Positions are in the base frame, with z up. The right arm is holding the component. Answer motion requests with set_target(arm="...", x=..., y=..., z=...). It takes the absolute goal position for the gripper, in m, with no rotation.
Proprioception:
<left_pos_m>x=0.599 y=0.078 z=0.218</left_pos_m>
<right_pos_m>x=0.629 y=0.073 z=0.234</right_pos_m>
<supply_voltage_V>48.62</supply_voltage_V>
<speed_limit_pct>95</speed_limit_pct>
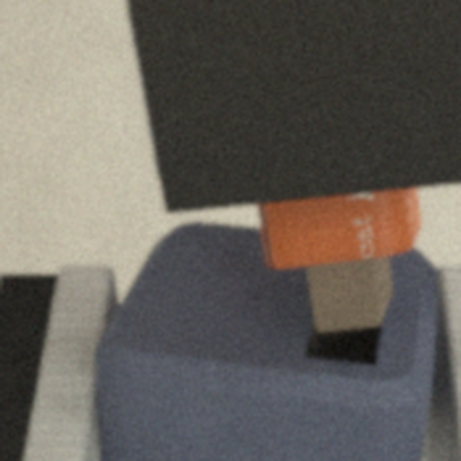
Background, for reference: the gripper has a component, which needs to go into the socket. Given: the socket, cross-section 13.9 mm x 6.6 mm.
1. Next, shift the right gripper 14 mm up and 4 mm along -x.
set_target(arm="right", x=0.625, y=0.073, z=0.248)

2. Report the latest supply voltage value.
48.62 V
